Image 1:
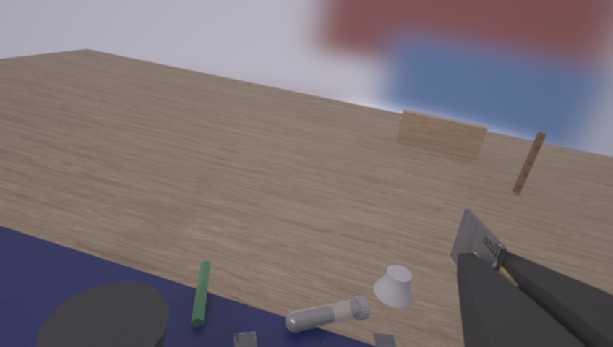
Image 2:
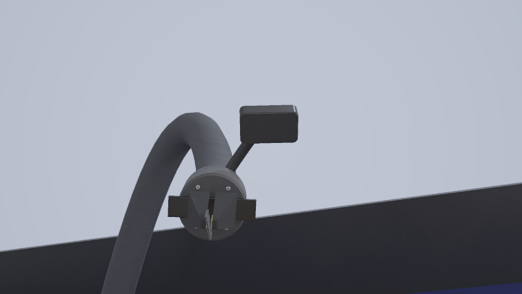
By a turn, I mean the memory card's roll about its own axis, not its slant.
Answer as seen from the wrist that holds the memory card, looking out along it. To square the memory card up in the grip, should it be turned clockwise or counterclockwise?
Counterclockwise
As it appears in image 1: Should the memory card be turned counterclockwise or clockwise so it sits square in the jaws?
Counterclockwise
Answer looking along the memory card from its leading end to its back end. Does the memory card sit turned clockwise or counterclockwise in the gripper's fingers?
Counterclockwise
